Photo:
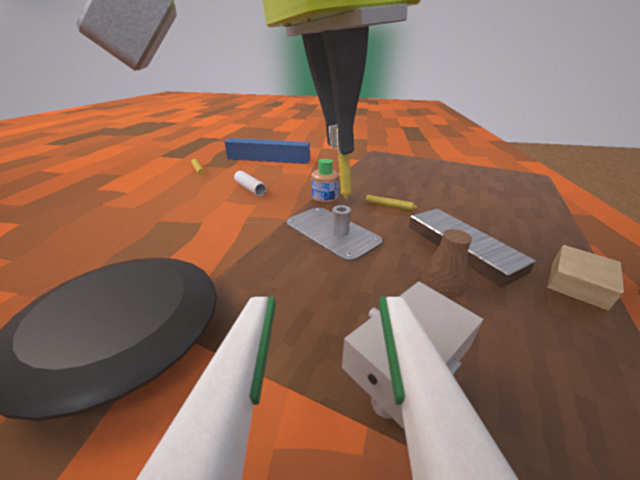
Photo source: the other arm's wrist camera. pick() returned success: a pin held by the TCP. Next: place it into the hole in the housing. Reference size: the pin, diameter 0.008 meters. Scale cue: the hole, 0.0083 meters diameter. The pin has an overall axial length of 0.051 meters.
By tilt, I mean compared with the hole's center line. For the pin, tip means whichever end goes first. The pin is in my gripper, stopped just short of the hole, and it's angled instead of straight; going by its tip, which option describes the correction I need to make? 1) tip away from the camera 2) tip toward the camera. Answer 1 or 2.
1
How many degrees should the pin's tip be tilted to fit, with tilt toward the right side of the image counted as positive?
-7°
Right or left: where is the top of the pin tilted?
left
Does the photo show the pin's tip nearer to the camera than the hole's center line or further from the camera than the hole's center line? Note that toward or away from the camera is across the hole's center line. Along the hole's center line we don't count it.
Nearer
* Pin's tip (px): (346, 198)
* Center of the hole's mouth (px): (341, 209)
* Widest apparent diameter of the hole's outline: 10 px
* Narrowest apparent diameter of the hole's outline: 5 px
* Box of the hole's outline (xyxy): [336, 207, 346, 211]
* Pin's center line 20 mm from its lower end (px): (345, 172)
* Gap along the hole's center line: 11.5 mm
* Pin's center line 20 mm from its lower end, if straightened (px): (348, 173)
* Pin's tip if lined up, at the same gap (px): (342, 196)
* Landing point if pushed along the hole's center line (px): (346, 212)
